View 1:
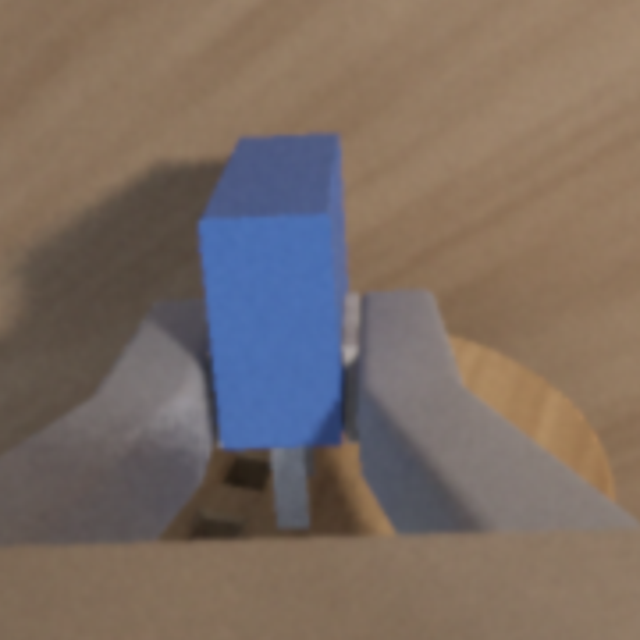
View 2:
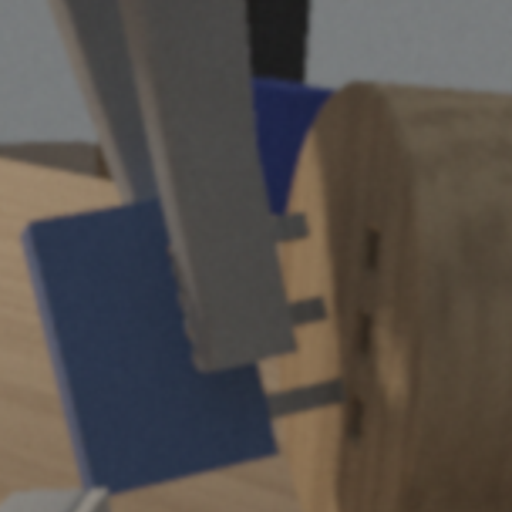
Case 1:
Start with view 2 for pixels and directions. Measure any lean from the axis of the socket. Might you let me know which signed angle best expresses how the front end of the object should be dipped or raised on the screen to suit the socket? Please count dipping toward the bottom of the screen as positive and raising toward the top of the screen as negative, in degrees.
+13°
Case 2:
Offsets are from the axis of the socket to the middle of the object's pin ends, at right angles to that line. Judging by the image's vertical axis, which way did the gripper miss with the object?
Up
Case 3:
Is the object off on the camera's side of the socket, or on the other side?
the other side
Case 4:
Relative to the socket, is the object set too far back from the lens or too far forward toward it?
Too far back from the lens, 7.5 mm.
